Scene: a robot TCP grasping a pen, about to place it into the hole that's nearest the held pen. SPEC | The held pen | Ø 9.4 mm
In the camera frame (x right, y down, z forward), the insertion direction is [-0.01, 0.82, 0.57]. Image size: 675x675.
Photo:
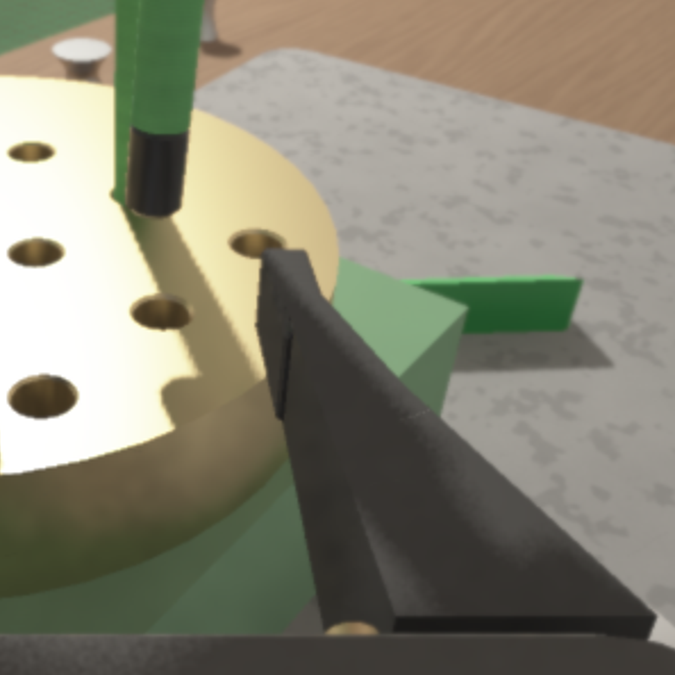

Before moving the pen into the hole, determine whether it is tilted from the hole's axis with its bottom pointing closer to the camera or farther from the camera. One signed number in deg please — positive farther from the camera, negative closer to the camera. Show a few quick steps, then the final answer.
Bottom at (153, 208)
30 mm back along its center line: (169, 24)
If it were straight, that would be at (159, 28)
The difference has a component of 3.9 px farther from the camera
At about 2.38 px/mm, that's 3.9 / 2.38 = 1.6 mm
Its top leans asin(1.6 / 30) = 3° that way, so its bottom points closer to the camera
So: -3

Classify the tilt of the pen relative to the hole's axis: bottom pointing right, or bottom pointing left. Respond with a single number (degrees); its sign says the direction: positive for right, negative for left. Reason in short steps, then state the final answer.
Bottom at (153, 208)
30 mm back along its center line: (169, 24)
If it were straight, that would be at (159, 28)
The difference has a component of 10.5 px right
At about 6.86 px/mm, that's 10.5 / 6.86 = 1.5 mm
Its top leans asin(1.5 / 30) = 3° that way, so its bottom points left
So: -3

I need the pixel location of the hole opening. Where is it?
(161, 311)

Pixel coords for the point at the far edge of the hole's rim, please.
(162, 295)

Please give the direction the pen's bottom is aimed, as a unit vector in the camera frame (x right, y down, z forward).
[-0.06, 0.85, 0.53]

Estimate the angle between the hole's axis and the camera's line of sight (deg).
55°

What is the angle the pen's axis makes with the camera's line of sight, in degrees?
64°

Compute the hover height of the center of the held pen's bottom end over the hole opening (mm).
19.3 mm

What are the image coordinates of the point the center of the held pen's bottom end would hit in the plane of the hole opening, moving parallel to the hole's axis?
(149, 306)
